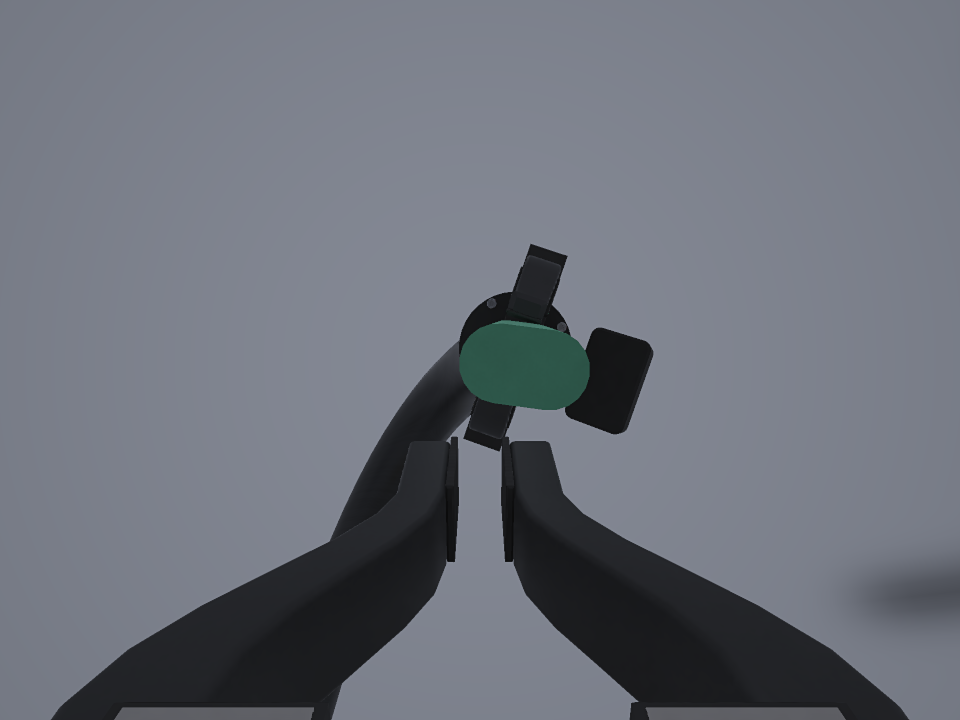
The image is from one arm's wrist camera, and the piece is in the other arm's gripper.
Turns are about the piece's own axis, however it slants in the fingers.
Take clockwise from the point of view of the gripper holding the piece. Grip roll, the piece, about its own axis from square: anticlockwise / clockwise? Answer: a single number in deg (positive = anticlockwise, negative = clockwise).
-11.5
